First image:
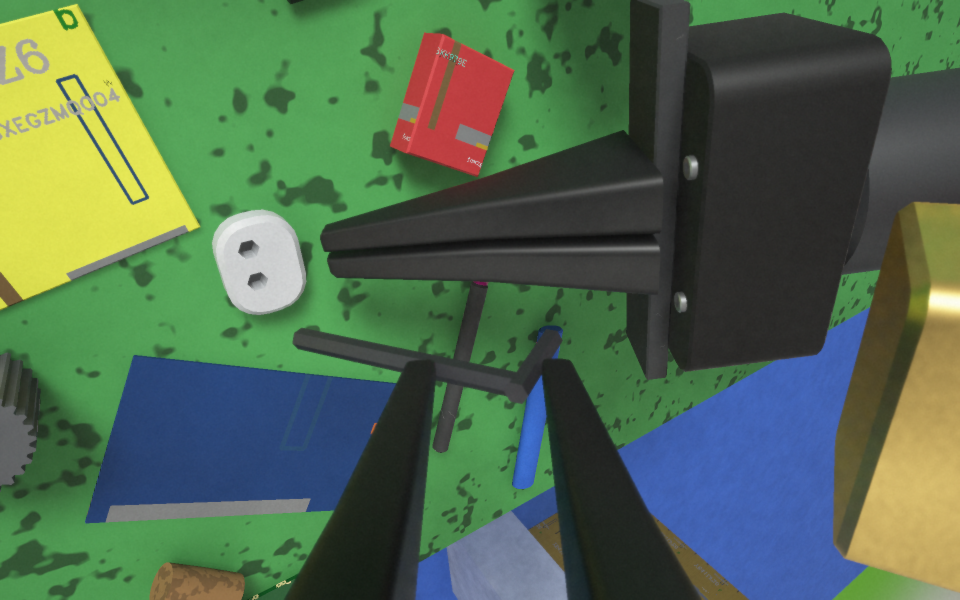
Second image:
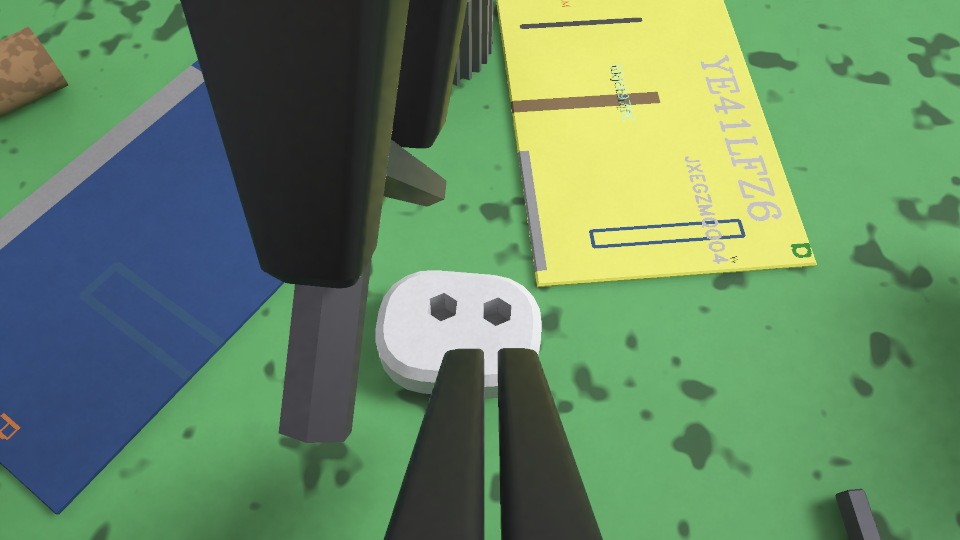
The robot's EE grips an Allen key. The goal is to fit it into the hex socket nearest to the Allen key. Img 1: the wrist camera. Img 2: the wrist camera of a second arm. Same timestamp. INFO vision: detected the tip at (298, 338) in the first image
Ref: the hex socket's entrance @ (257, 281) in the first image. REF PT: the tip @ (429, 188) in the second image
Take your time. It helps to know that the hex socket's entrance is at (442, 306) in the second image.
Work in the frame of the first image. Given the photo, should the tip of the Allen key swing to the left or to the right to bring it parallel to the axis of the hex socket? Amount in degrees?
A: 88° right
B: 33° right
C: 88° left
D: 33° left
B

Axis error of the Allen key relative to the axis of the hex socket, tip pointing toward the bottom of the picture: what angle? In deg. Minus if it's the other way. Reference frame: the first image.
3
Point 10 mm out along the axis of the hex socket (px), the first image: (266, 295)
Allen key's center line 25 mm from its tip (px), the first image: (391, 358)
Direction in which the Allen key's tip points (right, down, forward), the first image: [-0.91, -0.14, 0.39]
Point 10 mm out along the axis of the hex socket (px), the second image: (440, 278)
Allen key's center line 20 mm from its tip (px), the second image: (411, 179)
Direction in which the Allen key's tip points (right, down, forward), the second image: [0.04, -0.06, 1.00]
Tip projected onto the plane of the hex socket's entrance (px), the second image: (440, 310)
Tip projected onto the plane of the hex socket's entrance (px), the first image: (260, 281)

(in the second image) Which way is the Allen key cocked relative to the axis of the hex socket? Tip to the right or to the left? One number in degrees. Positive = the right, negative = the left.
5

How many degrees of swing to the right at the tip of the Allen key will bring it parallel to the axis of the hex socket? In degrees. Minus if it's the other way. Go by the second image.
-5
